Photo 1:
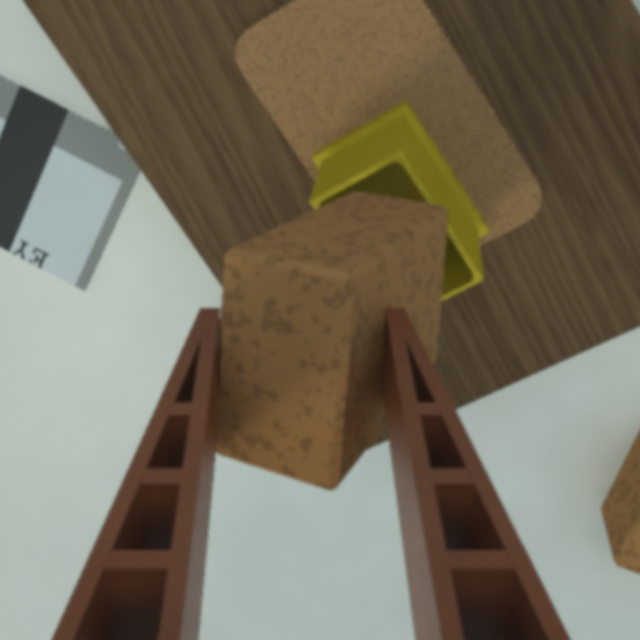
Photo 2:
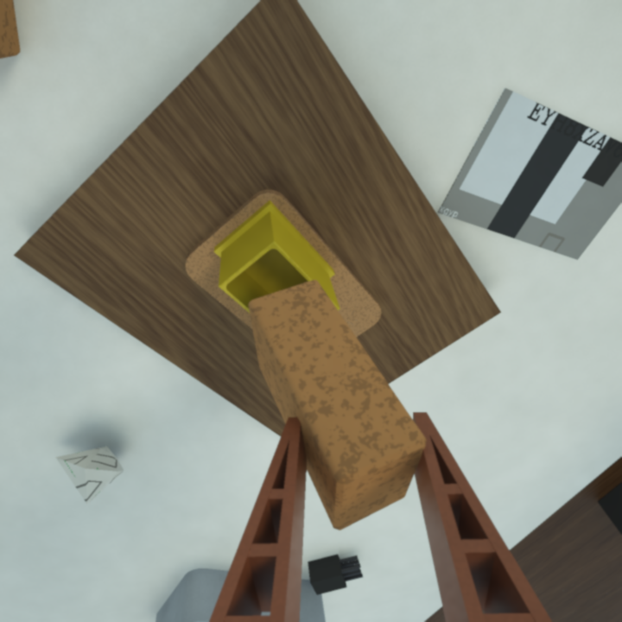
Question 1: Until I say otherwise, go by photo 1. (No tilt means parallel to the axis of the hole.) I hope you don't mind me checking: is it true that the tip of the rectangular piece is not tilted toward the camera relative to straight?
Yes
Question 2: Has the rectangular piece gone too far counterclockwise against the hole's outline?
No
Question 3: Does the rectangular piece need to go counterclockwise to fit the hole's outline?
Yes
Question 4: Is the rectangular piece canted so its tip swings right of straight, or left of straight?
Right
